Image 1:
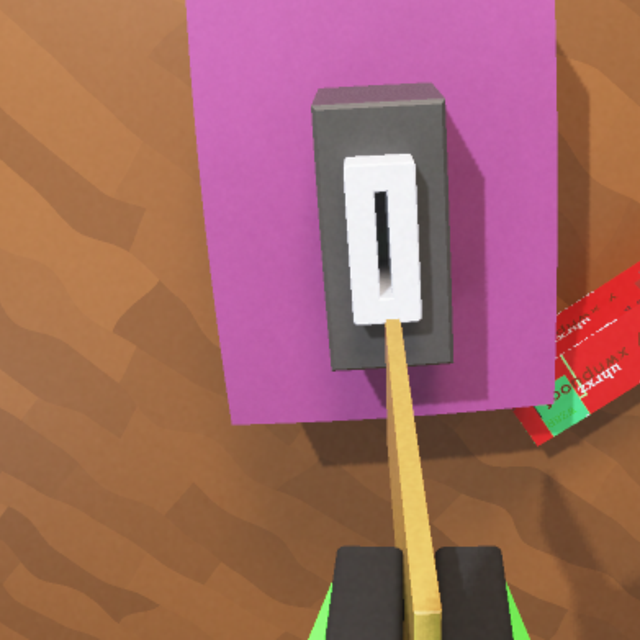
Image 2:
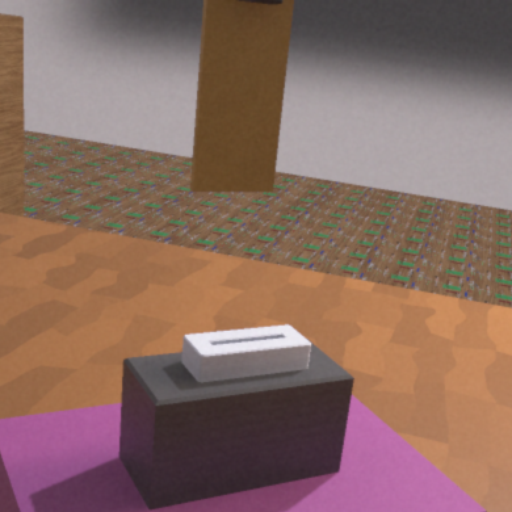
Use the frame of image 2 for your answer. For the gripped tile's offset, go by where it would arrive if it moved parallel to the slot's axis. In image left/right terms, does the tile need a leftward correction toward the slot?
No

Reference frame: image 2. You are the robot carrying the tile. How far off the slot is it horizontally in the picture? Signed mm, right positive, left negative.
-8.2 mm

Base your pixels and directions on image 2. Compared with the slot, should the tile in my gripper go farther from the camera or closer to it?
It should go farther from the camera.

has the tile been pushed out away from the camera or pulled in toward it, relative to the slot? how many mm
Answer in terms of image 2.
pulled in toward the camera, 3.7 mm

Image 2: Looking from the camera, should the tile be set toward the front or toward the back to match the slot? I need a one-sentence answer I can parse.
It should be set toward the back.
